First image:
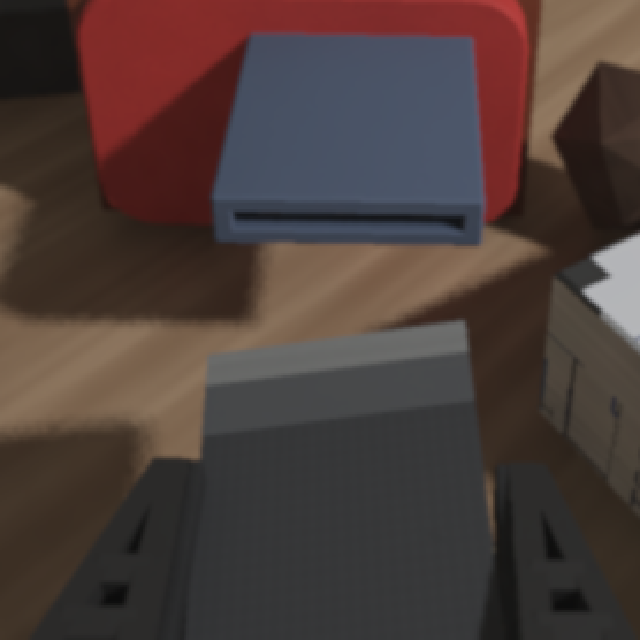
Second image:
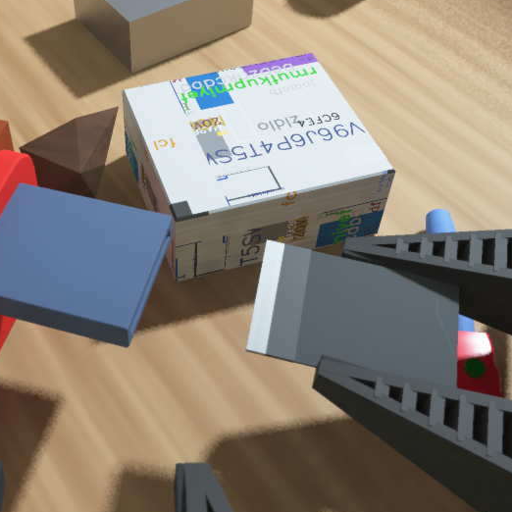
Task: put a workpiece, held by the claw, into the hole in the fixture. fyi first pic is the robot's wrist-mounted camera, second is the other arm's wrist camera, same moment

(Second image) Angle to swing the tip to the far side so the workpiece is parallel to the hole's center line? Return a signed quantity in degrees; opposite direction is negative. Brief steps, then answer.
If it were straight, the workpiece would be seen about 86° from end-on
It's seen about 93° from end-on
Its rear end leans 93 - 86 = 7° to the far side, so its tip points to the near side
Final answer: 7

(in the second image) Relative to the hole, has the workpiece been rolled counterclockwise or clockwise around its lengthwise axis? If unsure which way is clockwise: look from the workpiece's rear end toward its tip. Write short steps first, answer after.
Across its tip, its midline runs from (245, 349) to (266, 241)
Matched to the hole, that would run from (247, 345) to (265, 246)
So it's rolled about 8° counterclockwise
Final answer: Counterclockwise

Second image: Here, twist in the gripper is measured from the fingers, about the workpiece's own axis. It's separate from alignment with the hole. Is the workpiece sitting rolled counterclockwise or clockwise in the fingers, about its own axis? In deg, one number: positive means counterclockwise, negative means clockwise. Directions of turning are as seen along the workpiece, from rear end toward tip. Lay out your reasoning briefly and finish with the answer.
Across its tip, its midline runs from (245, 349) to (266, 241)
Square in the fingers, that would run from (247, 345) to (265, 245)
So it's rolled about 8° counterclockwise
Final answer: 8

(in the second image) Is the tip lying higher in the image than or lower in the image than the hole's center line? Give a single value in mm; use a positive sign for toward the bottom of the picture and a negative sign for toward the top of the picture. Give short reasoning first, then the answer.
Tip at (256, 293), hole at (151, 279)
Gap along the axis ≈ 23.7 mm
Pushed straight in, it lands at (151, 268)
Its miss has a component of 10.5 px toward the top of the picture
Scale that way ≈ 4.5 px/mm
Offset = 10.5 / 4.5 = 2.3 mm
Final answer: -2.3

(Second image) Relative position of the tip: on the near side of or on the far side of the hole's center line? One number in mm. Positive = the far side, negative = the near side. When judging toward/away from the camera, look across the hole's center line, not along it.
-3.1

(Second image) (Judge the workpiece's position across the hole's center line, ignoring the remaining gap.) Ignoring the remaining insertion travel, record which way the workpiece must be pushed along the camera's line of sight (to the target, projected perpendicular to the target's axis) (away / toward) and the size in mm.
Away, 3.1 mm
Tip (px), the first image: (336, 340)
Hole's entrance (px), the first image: (348, 223)
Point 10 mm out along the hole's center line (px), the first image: (343, 278)
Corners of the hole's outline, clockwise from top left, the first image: (232, 213), (463, 217), (462, 232), (233, 229)
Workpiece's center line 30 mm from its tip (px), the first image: (343, 621)
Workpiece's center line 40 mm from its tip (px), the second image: (445, 337)
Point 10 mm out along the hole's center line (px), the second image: (194, 289)
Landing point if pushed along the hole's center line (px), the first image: (348, 198)
